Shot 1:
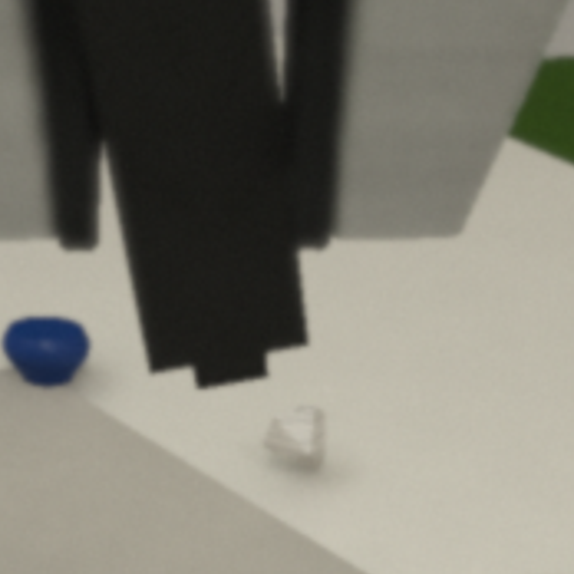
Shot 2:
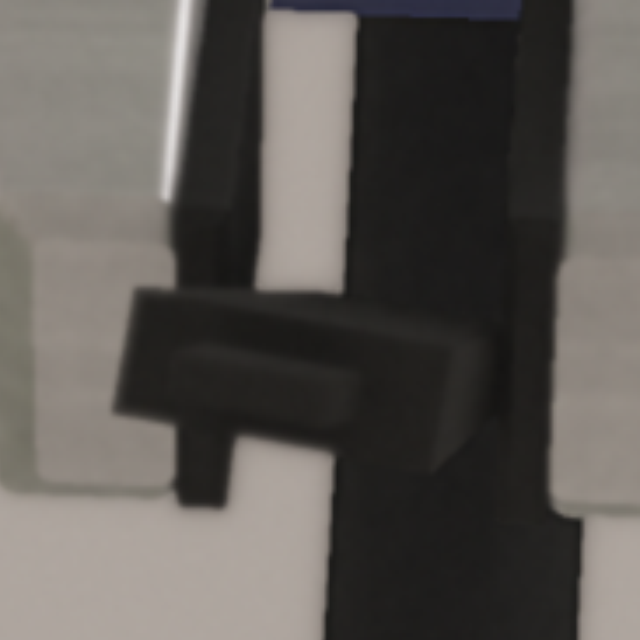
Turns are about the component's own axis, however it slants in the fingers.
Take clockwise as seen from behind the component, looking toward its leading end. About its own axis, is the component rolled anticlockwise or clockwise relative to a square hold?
Anticlockwise
